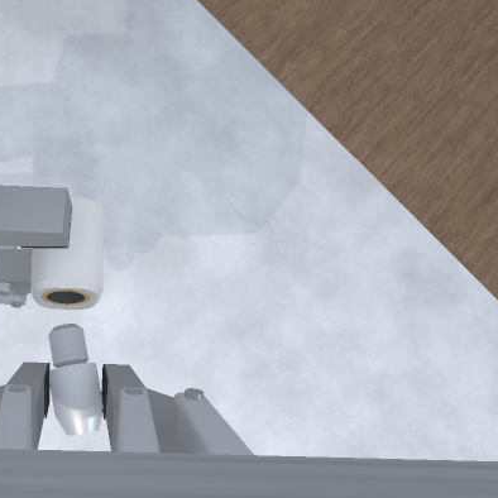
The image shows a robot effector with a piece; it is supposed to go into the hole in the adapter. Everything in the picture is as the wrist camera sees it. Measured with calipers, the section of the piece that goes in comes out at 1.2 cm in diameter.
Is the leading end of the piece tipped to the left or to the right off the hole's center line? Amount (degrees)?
left, 11°
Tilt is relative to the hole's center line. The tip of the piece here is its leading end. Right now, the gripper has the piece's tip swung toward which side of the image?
Left
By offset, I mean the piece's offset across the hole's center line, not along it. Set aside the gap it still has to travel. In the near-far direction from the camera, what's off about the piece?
It's too far from the camera.
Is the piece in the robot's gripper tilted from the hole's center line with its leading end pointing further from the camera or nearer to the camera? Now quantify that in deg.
nearer, 1°
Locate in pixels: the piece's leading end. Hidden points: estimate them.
[64, 327]
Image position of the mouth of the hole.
[65, 297]
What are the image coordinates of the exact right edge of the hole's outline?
[85, 298]
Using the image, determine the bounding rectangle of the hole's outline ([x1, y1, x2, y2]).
[46, 290, 85, 303]
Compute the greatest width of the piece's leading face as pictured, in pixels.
25 px
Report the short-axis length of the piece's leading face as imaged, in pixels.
6 px
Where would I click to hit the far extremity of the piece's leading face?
[64, 330]
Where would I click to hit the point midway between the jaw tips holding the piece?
[76, 382]
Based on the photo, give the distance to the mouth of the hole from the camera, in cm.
12.2 cm
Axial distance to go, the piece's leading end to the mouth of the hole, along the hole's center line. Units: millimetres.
9.1 mm
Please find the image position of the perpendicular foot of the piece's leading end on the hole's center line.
[65, 324]
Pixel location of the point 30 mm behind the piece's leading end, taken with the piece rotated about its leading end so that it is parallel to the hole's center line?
[62, 416]
